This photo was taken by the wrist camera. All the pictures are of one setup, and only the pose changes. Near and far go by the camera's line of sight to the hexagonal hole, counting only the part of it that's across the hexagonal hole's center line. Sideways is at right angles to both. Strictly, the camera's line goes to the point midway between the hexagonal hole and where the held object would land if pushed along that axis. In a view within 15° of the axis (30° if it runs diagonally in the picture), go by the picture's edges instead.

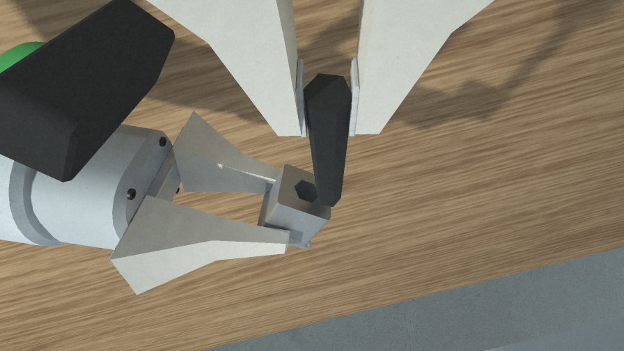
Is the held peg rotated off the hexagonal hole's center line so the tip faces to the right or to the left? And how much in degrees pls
12 deg right
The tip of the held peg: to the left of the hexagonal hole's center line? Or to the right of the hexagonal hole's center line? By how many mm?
9.6 mm right

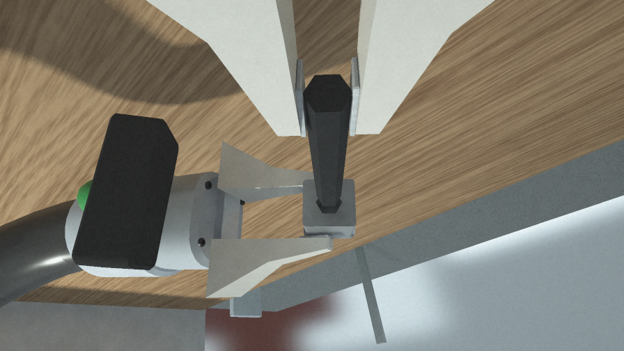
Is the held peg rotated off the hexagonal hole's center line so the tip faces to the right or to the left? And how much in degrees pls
0 deg
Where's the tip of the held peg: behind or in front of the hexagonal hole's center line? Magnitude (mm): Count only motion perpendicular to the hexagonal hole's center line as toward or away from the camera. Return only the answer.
0.0 mm
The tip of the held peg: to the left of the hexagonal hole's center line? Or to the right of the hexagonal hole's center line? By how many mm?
0.0 mm

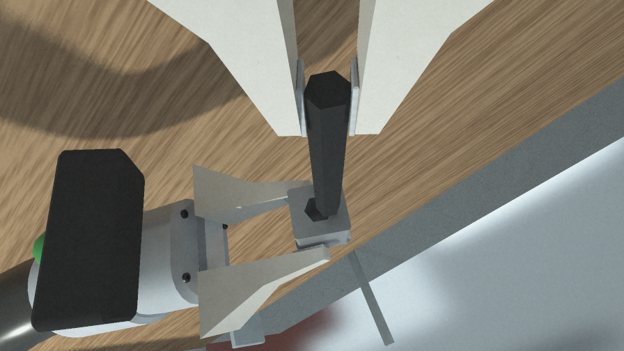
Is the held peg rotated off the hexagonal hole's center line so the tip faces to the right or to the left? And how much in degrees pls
0 deg
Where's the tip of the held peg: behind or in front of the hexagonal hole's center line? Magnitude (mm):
1.1 mm behind
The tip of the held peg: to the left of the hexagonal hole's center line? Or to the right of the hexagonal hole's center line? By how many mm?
4.7 mm right

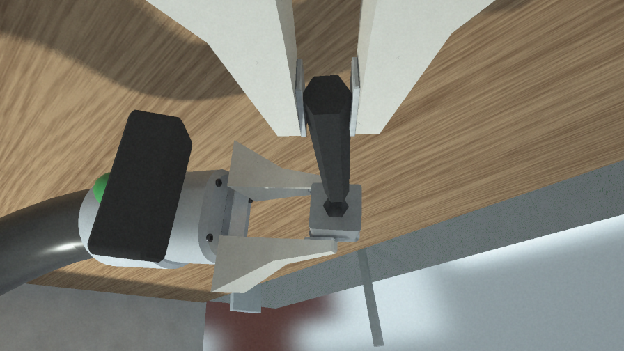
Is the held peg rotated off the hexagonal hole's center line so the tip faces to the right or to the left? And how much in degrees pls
3 deg right
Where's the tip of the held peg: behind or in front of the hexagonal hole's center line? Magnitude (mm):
2.9 mm behind
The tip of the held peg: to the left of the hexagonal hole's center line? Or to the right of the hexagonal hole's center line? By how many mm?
0.0 mm

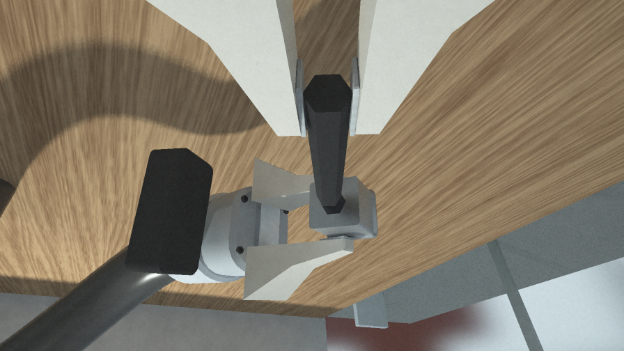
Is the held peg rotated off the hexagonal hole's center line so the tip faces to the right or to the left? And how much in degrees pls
22 deg left
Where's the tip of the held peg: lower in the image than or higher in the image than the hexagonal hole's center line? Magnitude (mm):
0.3 mm higher
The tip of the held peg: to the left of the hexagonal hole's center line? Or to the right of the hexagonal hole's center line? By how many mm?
1.8 mm right

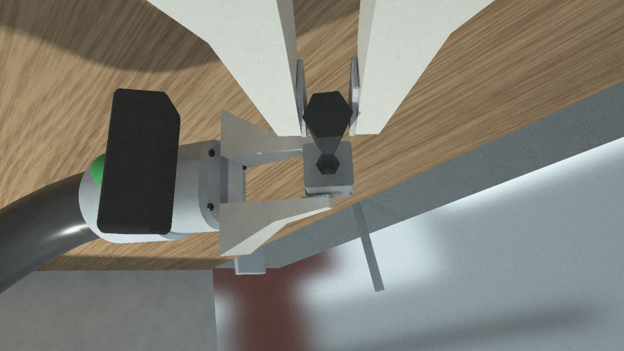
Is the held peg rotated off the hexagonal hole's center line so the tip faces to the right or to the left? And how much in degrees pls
0 deg
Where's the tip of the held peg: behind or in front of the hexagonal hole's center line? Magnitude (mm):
5.3 mm behind
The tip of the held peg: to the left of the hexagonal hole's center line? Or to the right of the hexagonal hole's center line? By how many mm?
0.3 mm right

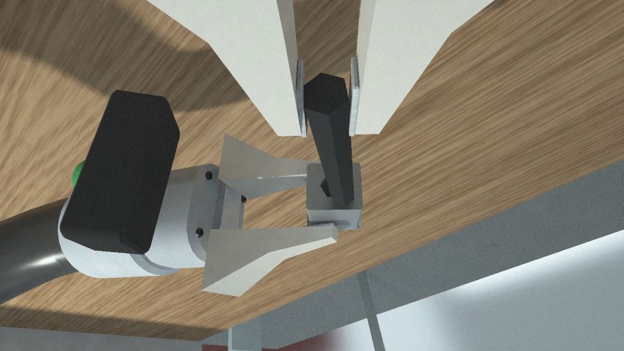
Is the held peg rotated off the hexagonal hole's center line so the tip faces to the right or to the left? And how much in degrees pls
4 deg right
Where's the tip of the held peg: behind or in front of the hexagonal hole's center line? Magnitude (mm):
5.5 mm in front
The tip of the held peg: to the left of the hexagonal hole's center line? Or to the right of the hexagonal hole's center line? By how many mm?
4.3 mm right

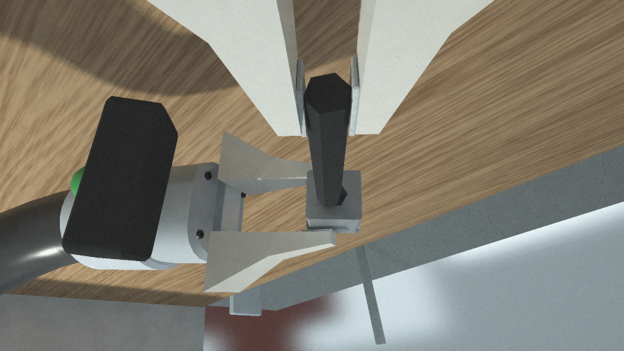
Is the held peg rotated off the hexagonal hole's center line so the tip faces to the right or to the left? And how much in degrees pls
0 deg
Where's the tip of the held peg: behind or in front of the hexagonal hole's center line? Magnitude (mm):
1.8 mm in front
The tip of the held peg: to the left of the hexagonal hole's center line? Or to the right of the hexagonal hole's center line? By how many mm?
2.3 mm left
